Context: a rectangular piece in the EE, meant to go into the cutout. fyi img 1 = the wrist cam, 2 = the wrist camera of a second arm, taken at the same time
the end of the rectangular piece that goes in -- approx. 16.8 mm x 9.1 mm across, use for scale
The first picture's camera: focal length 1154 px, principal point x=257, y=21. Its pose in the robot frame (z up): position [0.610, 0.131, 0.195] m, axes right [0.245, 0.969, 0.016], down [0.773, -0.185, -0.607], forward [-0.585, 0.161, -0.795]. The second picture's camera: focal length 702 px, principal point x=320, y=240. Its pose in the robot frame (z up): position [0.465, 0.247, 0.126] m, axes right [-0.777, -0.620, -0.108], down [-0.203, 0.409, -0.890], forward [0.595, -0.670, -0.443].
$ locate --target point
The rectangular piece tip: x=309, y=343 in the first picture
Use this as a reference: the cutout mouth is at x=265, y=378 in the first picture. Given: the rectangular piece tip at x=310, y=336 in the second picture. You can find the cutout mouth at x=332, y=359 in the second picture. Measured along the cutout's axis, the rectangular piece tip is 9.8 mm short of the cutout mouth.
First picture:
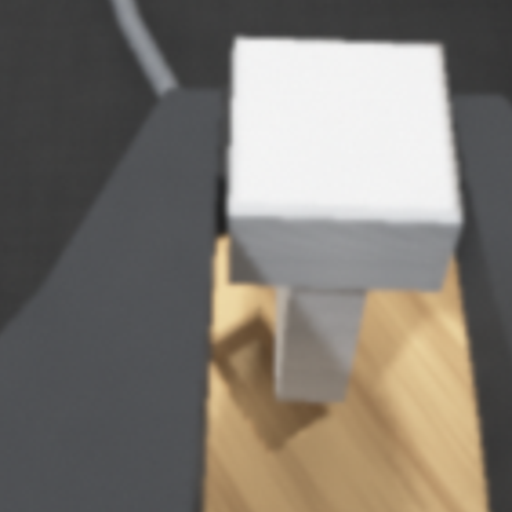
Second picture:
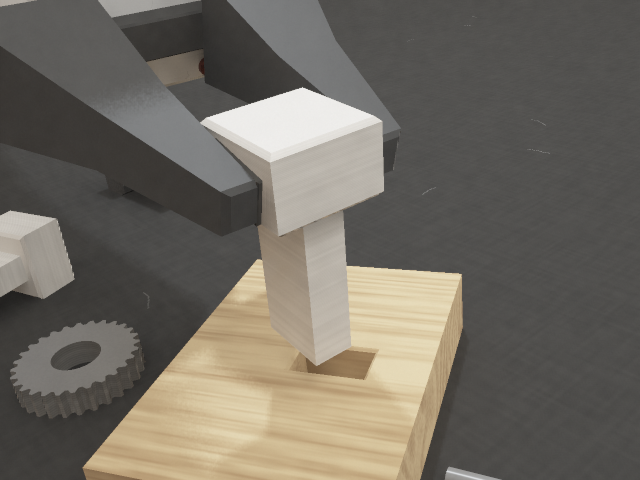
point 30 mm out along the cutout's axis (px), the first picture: x=270, y=290
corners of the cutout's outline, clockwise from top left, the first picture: x=203, y=347, x=260, y=311, x=329, y=410, x=271, y=450
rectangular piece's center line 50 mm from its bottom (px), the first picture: x=342, y=120
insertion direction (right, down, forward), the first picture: [-0.02, 0.61, 0.79]
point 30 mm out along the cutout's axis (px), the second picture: x=317, y=241
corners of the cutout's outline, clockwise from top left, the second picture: x=303, y=342, x=375, y=350, x=363, y=377, x=288, y=368
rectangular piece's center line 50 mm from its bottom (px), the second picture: x=288, y=117
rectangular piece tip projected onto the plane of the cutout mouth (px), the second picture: x=315, y=373
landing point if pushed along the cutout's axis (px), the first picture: x=305, y=369
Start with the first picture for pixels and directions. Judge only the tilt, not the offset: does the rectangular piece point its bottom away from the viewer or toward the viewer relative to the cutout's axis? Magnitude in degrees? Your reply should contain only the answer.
toward, 5°
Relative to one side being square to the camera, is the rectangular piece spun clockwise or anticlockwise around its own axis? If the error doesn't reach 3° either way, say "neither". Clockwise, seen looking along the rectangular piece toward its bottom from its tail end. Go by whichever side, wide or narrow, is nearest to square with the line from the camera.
anticlockwise
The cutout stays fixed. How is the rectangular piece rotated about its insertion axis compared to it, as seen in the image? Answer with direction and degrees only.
clockwise 35 degrees
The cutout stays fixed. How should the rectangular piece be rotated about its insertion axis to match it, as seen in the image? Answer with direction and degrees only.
counterclockwise 35 degrees
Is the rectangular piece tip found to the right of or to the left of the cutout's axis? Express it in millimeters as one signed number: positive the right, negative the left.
5.6
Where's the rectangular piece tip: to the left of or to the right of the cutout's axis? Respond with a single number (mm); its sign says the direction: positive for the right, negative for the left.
5.6
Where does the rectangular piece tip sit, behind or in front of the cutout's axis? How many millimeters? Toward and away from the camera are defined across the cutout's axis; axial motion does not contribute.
behind, 2.0 mm
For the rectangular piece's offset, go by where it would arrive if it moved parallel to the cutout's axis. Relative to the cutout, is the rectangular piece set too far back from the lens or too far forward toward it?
Too far back from the lens, 2.0 mm.
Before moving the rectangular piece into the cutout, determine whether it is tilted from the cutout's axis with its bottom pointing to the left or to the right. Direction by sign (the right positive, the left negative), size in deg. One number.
-1
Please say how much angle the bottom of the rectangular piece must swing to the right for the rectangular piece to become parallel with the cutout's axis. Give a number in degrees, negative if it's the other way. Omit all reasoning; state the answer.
1
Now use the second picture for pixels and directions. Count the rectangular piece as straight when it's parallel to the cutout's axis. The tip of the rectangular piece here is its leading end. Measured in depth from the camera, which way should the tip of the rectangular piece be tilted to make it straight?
Toward the camera
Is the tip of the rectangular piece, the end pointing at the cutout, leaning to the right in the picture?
No
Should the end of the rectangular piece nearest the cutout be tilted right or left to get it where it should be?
right
